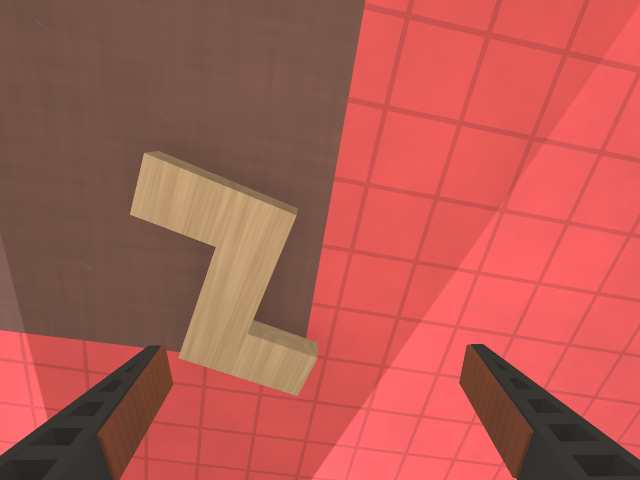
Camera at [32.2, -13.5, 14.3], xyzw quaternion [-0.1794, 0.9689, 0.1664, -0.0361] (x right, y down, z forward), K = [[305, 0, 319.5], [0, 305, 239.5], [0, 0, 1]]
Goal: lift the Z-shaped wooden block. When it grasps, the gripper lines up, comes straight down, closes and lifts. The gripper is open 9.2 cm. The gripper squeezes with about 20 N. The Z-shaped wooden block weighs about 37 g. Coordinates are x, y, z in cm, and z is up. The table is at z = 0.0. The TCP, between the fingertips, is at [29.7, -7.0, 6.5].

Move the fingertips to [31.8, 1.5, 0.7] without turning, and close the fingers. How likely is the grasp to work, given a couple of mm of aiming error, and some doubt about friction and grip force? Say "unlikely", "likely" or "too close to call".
unlikely

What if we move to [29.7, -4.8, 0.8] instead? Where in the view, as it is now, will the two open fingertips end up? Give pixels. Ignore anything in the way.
[212, 316] and [390, 316]

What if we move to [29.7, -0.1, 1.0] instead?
[189, 386] and [354, 385]
